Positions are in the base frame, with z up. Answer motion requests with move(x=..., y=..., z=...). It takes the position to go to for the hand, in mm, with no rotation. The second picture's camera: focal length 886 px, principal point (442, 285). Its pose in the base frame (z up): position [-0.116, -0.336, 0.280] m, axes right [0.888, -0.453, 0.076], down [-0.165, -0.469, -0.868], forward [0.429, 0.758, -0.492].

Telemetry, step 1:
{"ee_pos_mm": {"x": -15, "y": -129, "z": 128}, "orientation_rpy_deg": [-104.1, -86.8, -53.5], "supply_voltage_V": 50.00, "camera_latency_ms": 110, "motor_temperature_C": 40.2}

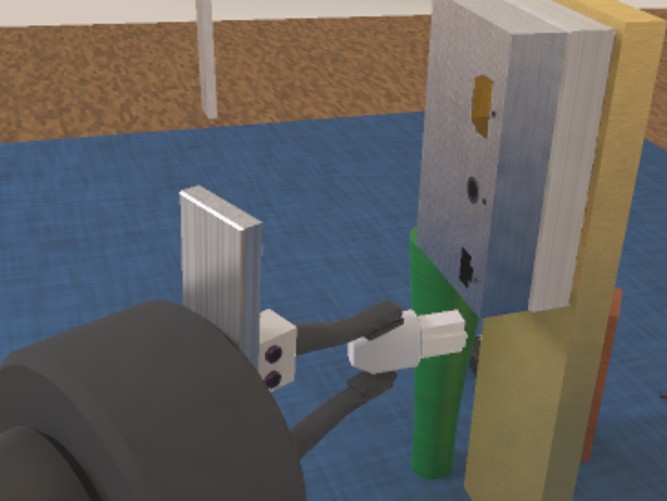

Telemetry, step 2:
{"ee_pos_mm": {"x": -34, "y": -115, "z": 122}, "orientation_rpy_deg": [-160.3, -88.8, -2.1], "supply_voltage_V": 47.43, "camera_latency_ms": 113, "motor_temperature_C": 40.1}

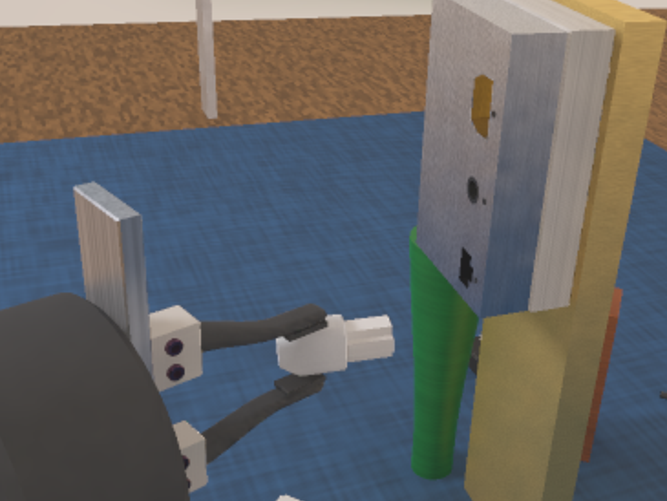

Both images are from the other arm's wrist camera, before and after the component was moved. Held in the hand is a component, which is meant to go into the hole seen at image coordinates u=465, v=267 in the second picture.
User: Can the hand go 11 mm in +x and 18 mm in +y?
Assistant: move(x=-23, y=-97, z=122)
